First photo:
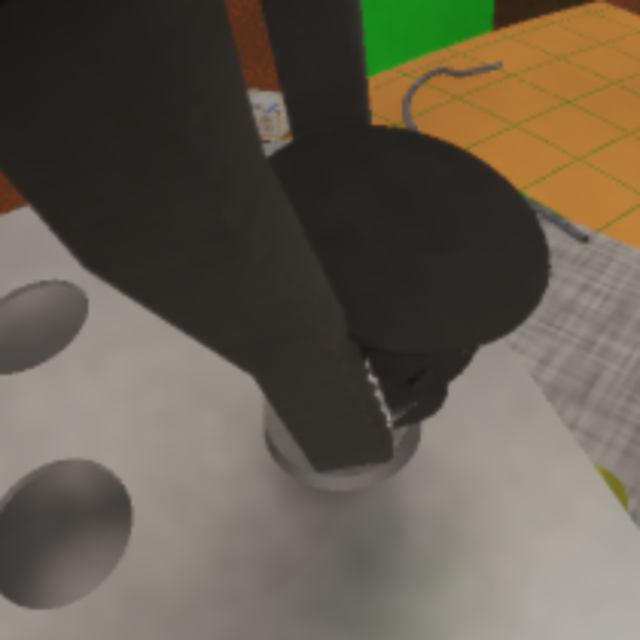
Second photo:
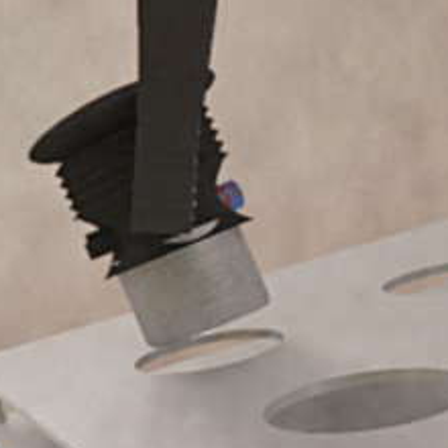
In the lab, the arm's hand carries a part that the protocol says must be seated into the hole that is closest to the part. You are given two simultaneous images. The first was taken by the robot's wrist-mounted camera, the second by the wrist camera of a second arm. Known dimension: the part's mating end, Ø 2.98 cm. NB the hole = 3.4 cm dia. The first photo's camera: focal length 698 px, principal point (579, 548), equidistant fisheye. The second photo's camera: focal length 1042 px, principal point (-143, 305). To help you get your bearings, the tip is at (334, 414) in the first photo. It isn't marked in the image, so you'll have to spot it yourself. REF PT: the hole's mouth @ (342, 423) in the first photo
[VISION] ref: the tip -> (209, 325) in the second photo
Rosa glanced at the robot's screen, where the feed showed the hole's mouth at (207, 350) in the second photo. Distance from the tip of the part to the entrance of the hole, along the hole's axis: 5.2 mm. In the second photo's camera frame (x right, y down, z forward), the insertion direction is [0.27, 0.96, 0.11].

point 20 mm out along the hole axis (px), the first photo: (344, 357)
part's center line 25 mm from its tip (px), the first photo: (358, 340)
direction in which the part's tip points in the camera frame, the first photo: [-0.45, 0.36, 0.81]
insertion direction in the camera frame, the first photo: [-0.28, 0.49, 0.83]
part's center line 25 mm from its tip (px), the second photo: (167, 227)
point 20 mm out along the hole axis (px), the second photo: (187, 268)
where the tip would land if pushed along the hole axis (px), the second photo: (214, 346)
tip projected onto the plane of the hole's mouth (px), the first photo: (334, 430)
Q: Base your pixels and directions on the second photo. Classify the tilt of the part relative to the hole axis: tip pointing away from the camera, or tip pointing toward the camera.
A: toward
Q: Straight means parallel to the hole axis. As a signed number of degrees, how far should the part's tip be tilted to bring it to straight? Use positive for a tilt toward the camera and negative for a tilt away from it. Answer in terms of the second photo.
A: -7.9°
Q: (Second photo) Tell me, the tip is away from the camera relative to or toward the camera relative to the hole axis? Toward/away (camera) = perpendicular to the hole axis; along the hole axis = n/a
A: away
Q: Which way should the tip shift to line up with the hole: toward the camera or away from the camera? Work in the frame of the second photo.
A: toward
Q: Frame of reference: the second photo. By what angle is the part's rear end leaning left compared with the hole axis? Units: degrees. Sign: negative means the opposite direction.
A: 9.3
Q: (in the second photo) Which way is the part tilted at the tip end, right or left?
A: Right
